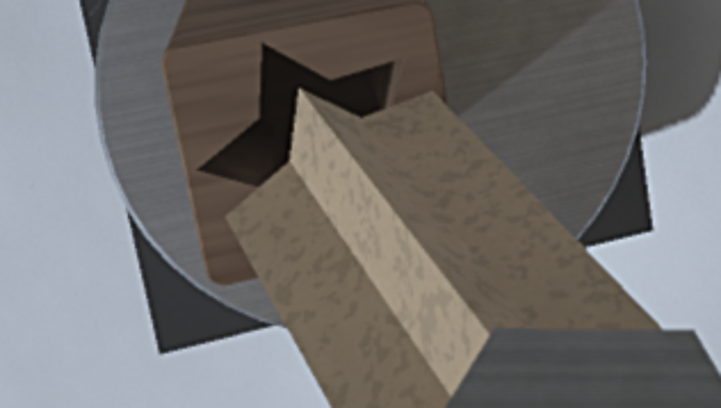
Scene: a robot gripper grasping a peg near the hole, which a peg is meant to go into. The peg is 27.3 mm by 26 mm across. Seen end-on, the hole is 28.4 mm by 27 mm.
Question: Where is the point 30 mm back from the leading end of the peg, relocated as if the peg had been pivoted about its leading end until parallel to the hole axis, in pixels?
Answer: [362, 278]
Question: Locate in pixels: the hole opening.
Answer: [320, 143]
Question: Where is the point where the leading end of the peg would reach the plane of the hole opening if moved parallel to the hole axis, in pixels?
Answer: [341, 157]
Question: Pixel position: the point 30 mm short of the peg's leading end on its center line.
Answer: [454, 322]
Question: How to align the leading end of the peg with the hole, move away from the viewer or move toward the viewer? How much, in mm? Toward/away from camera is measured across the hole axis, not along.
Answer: Toward, 2.2 mm
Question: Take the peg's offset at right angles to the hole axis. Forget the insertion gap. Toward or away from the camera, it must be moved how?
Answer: Toward the camera
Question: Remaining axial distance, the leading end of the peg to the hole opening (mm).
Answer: 7.1 mm
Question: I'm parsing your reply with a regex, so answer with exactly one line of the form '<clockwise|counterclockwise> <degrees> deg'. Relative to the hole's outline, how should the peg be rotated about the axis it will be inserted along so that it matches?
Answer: counterclockwise 2 deg
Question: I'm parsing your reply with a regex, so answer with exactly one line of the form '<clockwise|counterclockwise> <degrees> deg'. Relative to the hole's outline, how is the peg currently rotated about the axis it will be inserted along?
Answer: clockwise 2 deg
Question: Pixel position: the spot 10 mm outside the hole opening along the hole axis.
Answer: [323, 169]
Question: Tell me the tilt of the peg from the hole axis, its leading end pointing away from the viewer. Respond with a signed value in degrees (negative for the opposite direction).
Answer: -15
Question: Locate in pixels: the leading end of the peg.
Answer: [344, 175]
